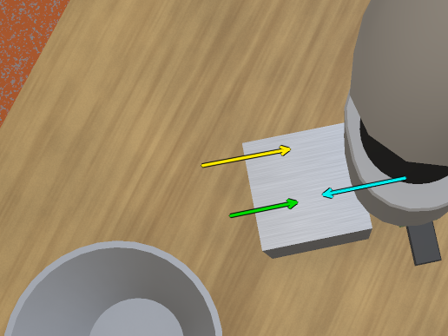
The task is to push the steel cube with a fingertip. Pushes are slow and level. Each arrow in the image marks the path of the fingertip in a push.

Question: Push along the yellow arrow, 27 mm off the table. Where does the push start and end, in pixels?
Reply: From (202, 165) to (288, 149)

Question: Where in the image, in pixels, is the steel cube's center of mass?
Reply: (308, 193)

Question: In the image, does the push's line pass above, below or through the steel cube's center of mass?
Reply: Above it

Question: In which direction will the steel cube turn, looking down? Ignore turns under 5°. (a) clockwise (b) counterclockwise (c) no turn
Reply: a
